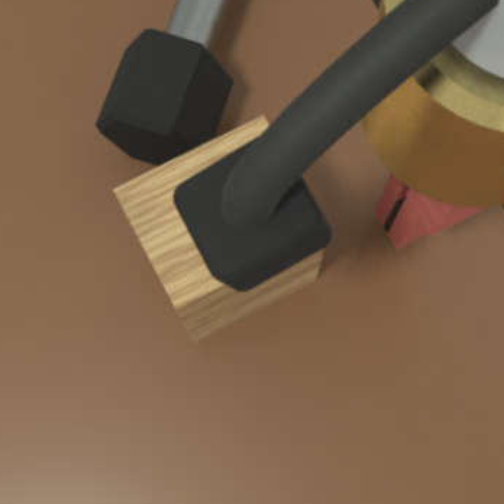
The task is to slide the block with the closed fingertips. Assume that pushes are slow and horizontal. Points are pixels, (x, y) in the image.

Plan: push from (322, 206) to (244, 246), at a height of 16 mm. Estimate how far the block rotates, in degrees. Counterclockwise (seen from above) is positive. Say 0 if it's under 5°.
0

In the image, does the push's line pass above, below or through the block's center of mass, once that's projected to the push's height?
Through it

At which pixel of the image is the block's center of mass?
(225, 239)

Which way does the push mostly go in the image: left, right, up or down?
left
